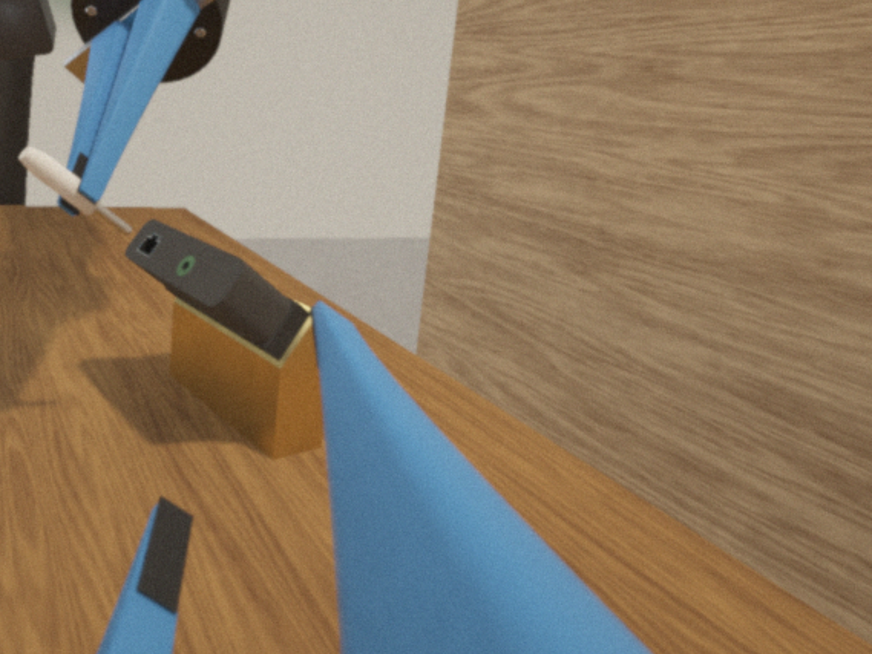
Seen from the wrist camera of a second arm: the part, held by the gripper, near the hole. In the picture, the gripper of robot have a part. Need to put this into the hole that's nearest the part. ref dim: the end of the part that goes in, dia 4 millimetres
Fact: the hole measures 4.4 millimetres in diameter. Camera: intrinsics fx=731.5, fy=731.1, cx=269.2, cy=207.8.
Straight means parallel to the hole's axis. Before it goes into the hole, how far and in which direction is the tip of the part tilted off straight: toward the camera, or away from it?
2° toward the camera

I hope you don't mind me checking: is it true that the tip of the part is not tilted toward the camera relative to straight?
No

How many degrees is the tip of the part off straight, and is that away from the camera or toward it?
2°, toward the camera

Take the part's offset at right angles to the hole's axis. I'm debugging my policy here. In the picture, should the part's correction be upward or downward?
Upward

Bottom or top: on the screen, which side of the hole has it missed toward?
bottom

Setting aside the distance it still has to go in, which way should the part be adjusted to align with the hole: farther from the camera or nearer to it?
Nearer
